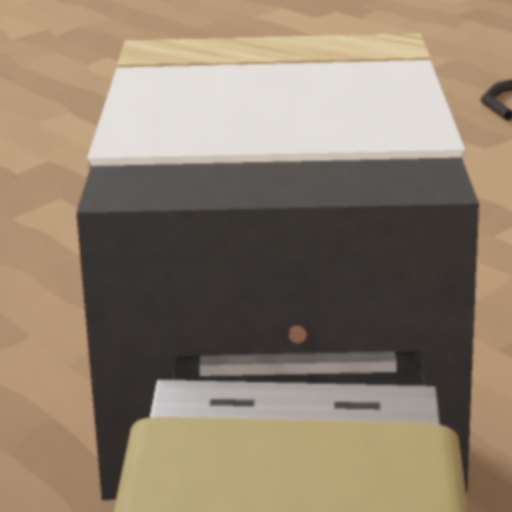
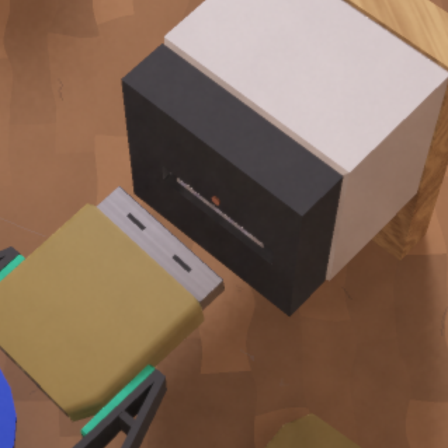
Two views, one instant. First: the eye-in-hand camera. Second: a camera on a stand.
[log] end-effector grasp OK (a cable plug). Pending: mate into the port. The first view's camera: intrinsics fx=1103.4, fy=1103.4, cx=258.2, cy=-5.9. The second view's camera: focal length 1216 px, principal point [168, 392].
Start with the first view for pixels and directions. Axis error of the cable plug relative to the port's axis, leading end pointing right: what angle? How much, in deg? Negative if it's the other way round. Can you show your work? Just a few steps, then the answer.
Leading end at [295, 398]
10 mm back along its center line: [292, 476]
If it were straight, that would be at [298, 466]
The difference has a component of 6.7 px left
At about 10.34 px/mm, that's 6.7 / 10.34 = 0.6 mm
Its tail end leans asin(0.6 / 10) = 3° that way, so its leading end points right
=> 3
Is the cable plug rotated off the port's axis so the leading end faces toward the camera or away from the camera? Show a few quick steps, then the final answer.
If it were straight, the cable plug would be seen about 38° from end-on
It's seen about 45° from end-on
Its tail end leans 45 - 38 = 7° away from the camera, so its leading end points toward the camera
=> toward
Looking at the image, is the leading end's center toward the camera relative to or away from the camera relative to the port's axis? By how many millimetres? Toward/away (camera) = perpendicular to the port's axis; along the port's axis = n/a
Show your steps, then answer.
The first view: leading end at [295, 398], port at [298, 373]
The second view: leading end at [172, 236], port at [216, 214]
Let g be the gap along the axis, d the offset away from the first view's camera, and s the offset to the right in the first view
s ≈ -0.4 mm
In the first view it looks 2.5 mm out along the axis: 0.61 g + 0.8 d = 2.5
In the second view it looks 9.1 mm out along the axis: 0.92 g + 0.35 d - 0.16 s = 9.1
Solving: g = 12.2 mm, d = -6.1 mm
=> toward, 6.1 mm
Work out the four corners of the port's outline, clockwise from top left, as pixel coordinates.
[170, 356], [425, 351], [424, 389], [172, 394]
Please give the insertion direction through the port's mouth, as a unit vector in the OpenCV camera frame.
[0.00, -0.32, 0.95]
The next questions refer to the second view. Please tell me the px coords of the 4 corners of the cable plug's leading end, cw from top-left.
[119, 185], [223, 279], [225, 289], [123, 196]
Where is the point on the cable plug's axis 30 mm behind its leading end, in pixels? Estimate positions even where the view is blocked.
[57, 342]
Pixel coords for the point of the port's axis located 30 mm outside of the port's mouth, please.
[111, 314]
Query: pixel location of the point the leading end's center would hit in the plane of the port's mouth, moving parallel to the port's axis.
[214, 196]
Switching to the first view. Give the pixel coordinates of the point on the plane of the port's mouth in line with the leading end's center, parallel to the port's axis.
[292, 328]
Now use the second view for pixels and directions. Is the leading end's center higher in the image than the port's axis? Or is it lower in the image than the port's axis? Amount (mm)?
higher, 2.9 mm
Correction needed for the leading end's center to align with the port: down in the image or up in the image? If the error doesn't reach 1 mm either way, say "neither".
down
